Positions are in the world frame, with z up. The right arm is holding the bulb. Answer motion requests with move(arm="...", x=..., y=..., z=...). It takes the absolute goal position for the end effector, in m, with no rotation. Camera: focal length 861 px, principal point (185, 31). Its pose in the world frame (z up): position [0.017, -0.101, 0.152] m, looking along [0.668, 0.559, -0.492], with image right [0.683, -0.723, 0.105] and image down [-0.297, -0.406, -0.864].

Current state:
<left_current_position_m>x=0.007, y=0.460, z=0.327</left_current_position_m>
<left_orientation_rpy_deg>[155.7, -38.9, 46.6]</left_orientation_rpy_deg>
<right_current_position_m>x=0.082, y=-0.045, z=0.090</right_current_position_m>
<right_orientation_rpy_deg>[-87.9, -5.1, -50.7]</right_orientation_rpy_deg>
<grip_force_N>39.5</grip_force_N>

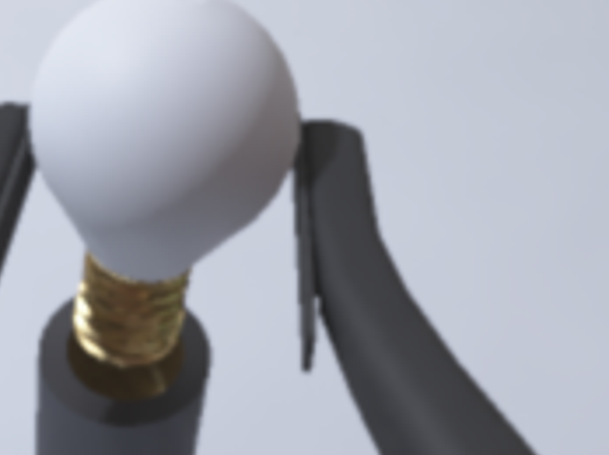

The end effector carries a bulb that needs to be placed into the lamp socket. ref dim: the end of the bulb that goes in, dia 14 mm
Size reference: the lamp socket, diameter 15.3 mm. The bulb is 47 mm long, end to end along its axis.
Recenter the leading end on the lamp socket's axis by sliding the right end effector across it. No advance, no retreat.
move(arm="right", x=0.081, y=-0.047, z=0.090)
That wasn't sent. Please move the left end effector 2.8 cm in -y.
move(arm="left", x=0.007, y=0.432, z=0.327)
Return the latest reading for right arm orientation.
[-87.9, -5.1, -50.7]
